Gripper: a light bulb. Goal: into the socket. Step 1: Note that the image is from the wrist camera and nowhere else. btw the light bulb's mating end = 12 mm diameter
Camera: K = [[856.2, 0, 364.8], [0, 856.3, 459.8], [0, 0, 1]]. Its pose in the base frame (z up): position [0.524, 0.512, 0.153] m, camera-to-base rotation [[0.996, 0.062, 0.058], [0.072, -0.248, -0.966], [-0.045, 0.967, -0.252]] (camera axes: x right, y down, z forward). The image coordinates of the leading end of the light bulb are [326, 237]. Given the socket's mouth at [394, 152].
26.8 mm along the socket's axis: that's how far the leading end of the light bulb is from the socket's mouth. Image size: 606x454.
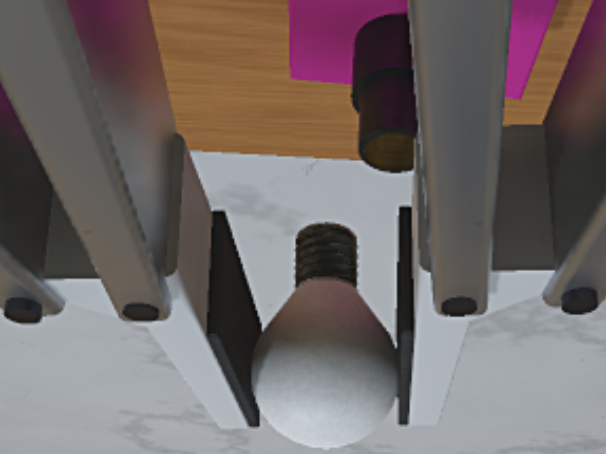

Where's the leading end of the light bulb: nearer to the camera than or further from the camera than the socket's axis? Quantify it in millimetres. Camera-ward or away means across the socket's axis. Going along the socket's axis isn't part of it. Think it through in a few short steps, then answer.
Leading end at [326, 237], socket at [394, 152]
Gap along the axis ≈ 26.8 mm
Pushed straight in, it lands at [334, 115]
Its miss has a component of 33.3 px nearer to the camera
Scale that way ≈ 3.04 px/mm
Offset = 33.3 / 3.04 = 11.0 mm
So: nearer, 11.0 mm

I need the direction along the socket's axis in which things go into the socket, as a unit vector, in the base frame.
[0.00, 0.00, -1.00]

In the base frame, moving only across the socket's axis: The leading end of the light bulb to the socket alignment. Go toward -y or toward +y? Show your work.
Move to the right ≈ 12.6 mm, along [1.00, 0.04, 0.00]
Move further from the camera ≈ 11.0 mm, along [0.04, -1.00, 0.00]
y: 12.6 × 0.04 + 11.0 × -1.0 = -10.5 mm
So: -y

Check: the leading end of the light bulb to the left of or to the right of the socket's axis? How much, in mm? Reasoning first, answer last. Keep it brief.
Leading end at [326, 237], socket at [394, 152]
Gap along the axis ≈ 26.8 mm
Pushed straight in, it lands at [334, 115]
Its miss has a component of 62.0 px to the left
Scale that way ≈ 4.91 px/mm
Offset = 62.0 / 4.91 = 12.6 mm
So: left, 12.6 mm

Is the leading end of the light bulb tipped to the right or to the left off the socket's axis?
left

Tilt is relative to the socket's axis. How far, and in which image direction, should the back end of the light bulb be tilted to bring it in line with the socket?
3° to the left

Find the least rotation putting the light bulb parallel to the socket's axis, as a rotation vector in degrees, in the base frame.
[2, -3, 0]

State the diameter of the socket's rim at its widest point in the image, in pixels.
59 px

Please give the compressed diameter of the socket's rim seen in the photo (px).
36 px

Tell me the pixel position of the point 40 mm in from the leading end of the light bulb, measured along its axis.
[325, 438]

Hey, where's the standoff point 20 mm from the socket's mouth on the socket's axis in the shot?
[390, 238]

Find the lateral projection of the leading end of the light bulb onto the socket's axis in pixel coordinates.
[389, 268]

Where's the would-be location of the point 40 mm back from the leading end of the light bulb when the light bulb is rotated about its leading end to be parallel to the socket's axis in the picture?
[313, 440]
